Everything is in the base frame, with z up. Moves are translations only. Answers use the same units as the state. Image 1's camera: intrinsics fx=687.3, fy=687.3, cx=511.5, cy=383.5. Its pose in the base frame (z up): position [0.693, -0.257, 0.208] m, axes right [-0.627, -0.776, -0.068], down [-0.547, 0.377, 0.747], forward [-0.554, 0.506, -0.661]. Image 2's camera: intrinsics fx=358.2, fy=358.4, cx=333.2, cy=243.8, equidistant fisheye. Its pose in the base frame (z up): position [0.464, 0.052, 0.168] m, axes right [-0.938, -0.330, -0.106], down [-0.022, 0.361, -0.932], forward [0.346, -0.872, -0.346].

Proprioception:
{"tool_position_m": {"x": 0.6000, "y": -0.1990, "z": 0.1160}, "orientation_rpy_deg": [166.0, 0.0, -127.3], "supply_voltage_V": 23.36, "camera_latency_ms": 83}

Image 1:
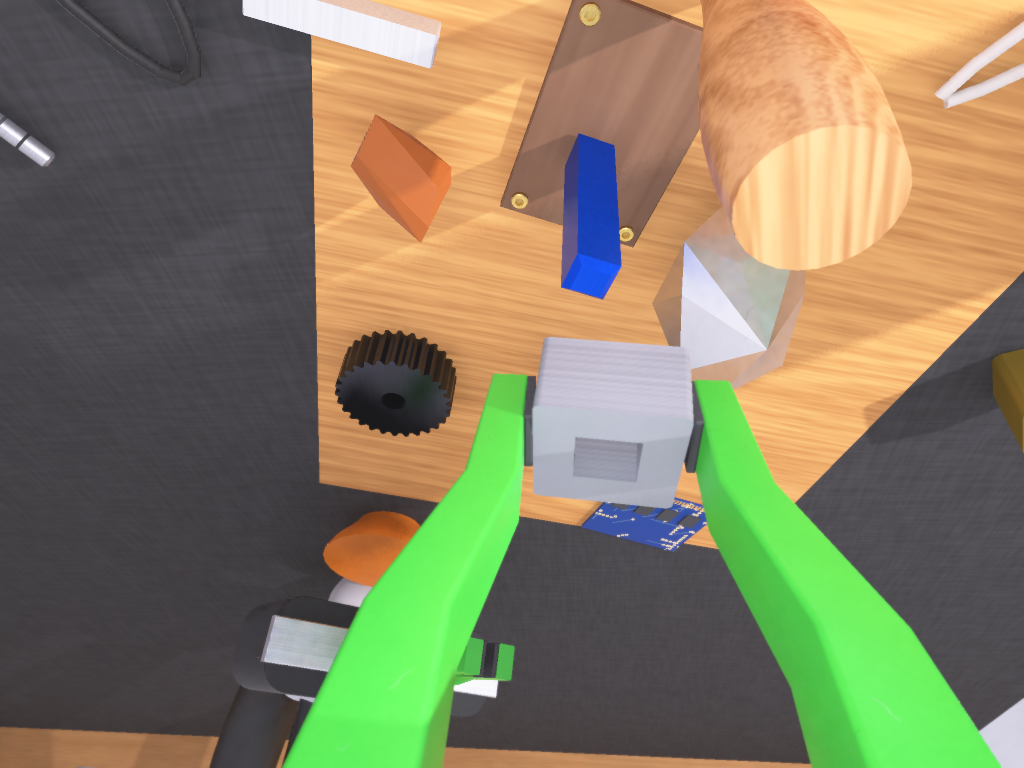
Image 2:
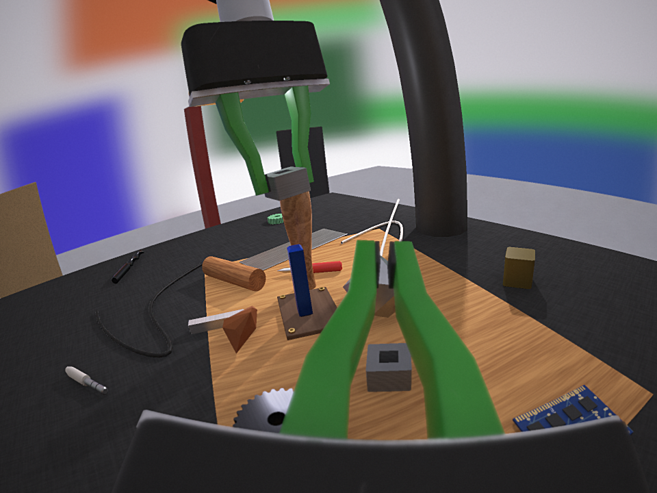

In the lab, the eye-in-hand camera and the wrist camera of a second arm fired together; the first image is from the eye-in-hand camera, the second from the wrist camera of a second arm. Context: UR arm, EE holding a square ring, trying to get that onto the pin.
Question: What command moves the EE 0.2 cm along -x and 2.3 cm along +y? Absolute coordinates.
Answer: {"x": 0.5980, "y": -0.1760, "z": 0.1160}
